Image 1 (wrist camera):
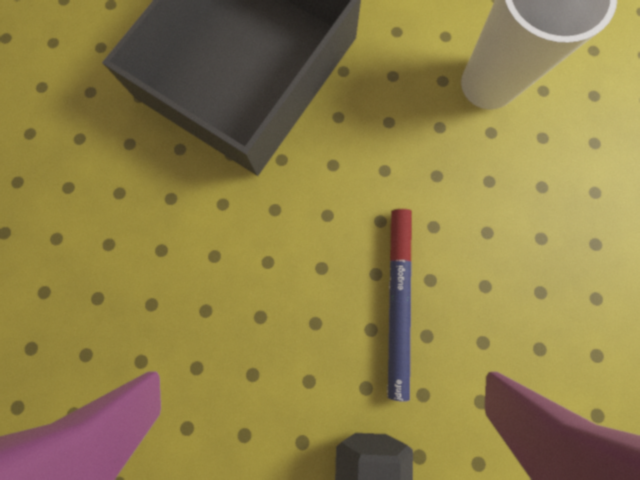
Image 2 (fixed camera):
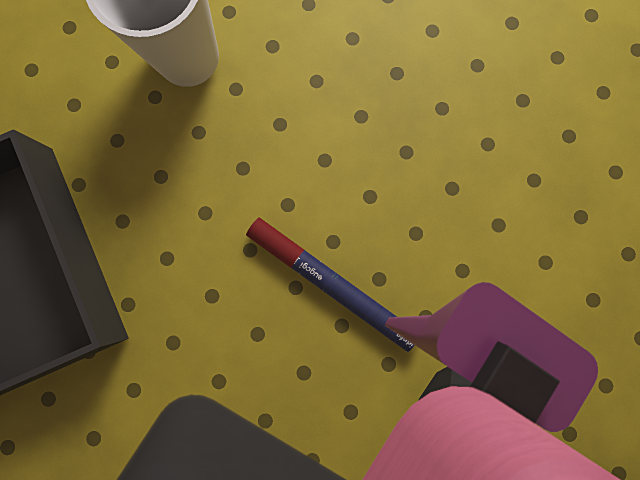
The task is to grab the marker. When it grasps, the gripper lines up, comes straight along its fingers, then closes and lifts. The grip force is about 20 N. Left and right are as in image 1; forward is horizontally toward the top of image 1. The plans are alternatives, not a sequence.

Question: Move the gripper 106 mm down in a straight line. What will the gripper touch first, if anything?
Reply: Nothing

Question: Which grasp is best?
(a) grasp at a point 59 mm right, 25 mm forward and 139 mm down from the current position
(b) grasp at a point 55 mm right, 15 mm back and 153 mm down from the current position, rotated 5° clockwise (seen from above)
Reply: (b)

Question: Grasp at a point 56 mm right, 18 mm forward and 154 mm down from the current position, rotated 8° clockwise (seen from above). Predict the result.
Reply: It's held firmly, and lifts cleanly.

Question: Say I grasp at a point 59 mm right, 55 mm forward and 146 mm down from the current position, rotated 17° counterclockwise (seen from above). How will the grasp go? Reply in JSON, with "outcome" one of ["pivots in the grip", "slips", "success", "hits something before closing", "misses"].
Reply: {"outcome": "slips"}

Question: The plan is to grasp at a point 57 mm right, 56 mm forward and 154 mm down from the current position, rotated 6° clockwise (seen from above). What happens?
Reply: It's held firmly, and lifts cleanly.

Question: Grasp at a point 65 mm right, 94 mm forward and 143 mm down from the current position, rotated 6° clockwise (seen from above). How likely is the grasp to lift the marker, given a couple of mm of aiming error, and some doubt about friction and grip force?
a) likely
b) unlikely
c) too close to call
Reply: b

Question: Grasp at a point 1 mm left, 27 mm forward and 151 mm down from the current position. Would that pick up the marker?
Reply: No

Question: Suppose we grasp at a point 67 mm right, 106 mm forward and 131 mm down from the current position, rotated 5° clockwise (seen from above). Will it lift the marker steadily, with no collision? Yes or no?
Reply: No

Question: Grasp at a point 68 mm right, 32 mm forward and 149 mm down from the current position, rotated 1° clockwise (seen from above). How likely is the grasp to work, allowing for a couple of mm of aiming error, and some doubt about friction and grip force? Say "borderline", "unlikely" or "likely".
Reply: borderline

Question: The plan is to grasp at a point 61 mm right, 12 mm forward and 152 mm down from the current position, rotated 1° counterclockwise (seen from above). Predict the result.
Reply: It's held firmly, and lifts cleanly.

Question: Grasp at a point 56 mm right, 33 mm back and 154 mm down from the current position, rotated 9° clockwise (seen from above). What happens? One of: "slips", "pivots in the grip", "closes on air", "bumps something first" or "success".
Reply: success
